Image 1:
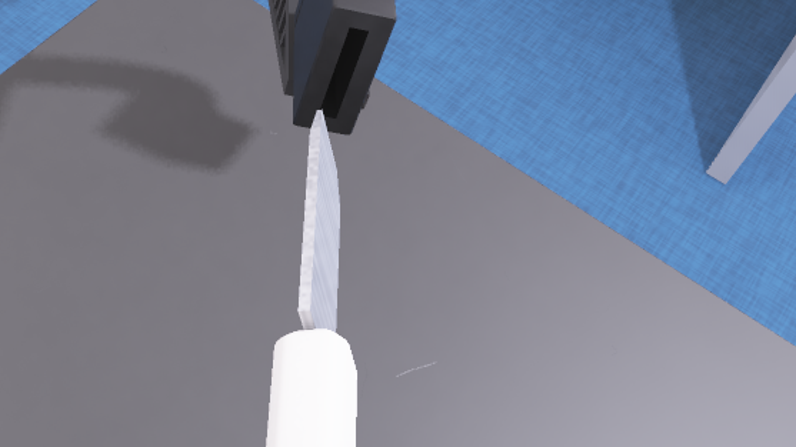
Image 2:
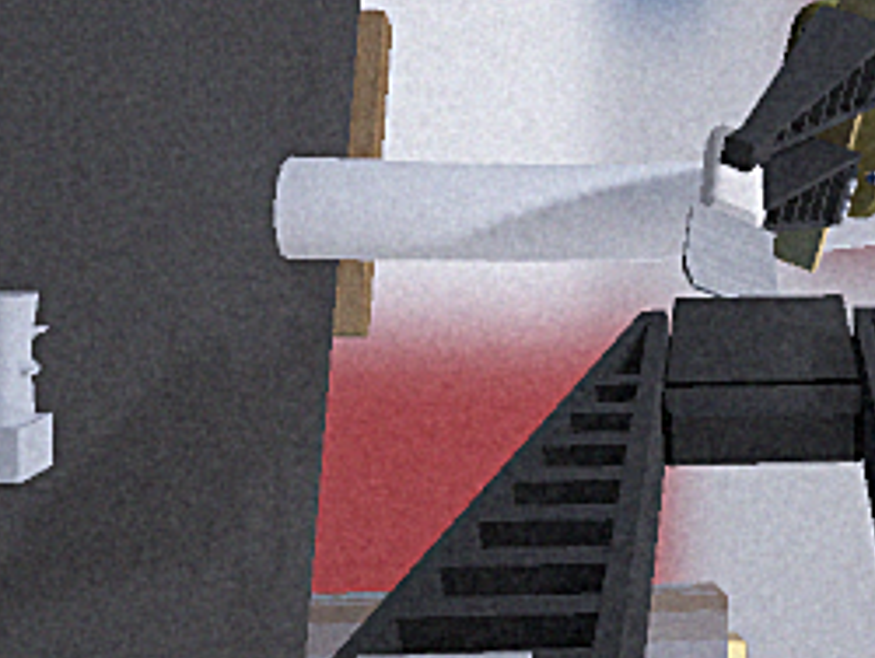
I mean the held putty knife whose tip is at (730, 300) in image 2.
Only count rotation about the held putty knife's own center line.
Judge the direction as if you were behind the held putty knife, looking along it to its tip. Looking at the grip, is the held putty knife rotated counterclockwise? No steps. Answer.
Yes
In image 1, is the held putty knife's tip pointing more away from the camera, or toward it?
Away
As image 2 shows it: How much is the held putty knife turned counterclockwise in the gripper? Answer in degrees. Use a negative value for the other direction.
-11
